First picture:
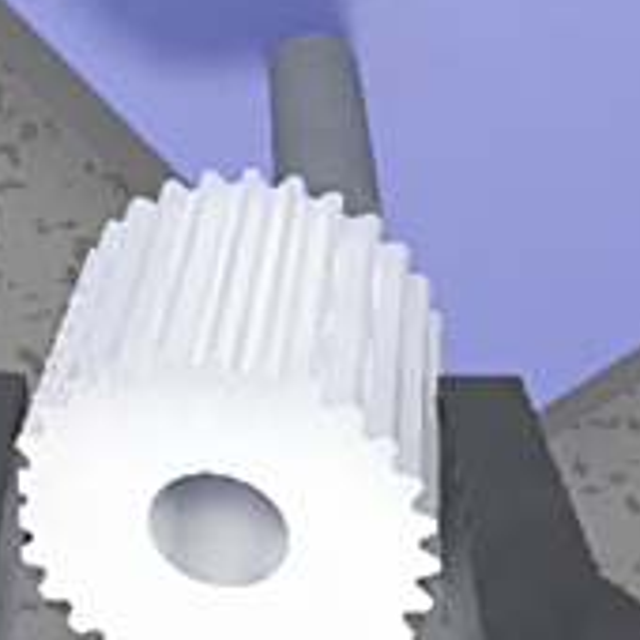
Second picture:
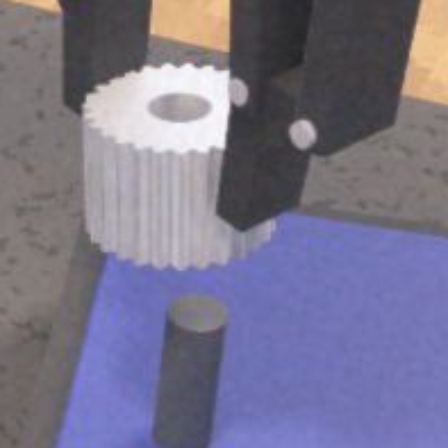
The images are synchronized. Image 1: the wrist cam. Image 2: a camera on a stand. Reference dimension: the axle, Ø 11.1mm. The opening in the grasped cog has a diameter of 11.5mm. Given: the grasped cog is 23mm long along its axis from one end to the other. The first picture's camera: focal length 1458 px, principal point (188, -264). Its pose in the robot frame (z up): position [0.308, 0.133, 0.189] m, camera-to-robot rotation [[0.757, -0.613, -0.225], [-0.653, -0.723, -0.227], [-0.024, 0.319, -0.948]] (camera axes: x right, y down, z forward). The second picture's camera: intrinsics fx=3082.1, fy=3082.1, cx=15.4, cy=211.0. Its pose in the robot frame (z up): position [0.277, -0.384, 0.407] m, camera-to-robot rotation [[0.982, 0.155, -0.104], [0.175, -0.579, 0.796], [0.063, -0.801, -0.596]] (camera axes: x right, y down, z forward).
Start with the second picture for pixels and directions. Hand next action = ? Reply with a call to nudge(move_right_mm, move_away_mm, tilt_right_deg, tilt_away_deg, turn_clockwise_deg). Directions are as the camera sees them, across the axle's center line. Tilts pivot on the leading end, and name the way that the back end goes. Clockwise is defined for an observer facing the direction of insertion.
nudge(5.2, -5.9, 6, -7, 0)
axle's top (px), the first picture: (330, 230)
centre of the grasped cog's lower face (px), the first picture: (257, 328)
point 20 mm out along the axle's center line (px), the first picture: (345, 373)
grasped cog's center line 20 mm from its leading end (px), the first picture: (224, 499)
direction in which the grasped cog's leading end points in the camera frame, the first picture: [0.18, -0.30, 0.94]
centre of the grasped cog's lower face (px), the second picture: (179, 222)
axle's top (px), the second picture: (197, 312)
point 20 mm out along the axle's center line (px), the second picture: (208, 223)
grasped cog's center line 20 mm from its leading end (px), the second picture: (179, 122)
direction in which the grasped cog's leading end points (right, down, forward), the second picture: [0.02, 0.87, 0.49]
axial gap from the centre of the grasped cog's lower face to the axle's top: 15.1 mm
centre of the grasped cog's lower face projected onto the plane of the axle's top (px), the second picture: (171, 288)
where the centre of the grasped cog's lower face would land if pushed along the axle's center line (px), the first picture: (254, 223)

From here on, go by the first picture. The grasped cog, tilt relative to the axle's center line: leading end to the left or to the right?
right

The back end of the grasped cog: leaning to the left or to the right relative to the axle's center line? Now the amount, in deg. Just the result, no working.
left, 9 deg
